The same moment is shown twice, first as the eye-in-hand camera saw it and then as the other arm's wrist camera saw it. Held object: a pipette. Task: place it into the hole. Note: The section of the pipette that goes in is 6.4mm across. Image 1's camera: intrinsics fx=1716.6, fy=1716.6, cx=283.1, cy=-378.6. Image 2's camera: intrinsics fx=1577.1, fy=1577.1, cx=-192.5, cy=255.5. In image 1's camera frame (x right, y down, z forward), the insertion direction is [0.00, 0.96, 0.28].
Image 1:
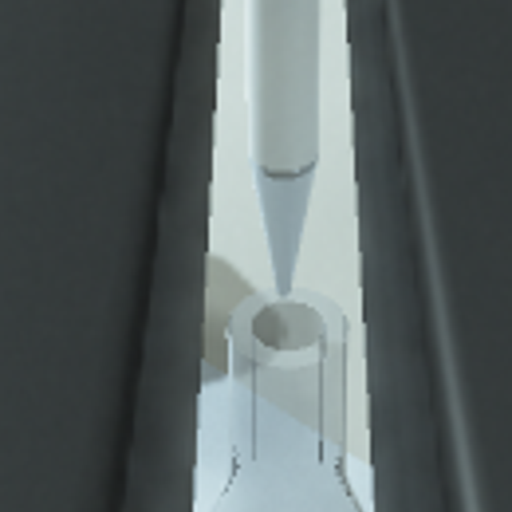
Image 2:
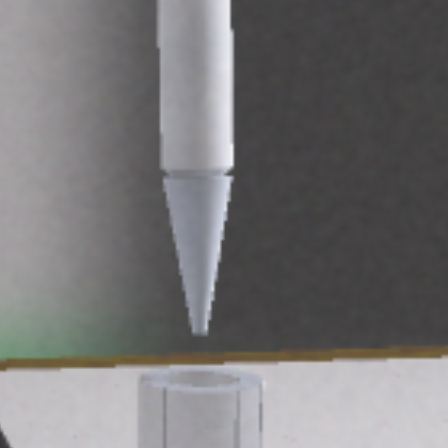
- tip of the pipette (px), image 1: x=283, y=292
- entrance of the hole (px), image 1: x=287, y=325
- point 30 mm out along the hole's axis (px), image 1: x=289, y=47
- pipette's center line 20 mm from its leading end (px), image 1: x=283, y=111
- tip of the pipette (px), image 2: x=199, y=333
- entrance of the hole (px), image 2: x=200, y=378
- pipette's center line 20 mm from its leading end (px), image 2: x=196, y=124
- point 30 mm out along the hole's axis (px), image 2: x=203, y=63
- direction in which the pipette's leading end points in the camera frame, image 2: [0.04, 0.99, 0.10]
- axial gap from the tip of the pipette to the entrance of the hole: 4 mm
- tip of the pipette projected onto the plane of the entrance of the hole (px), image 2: x=199, y=377
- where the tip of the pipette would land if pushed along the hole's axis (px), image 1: x=283, y=330
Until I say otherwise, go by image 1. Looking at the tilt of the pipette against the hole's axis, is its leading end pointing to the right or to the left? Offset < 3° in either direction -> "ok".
ok
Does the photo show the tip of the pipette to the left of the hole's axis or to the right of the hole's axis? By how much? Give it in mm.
0 mm
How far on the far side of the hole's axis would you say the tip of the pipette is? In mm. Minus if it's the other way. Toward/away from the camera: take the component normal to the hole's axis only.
-1
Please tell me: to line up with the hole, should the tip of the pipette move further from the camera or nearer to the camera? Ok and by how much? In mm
1 mm further
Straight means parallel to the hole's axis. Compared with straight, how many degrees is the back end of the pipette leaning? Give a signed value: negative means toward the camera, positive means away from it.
-2°
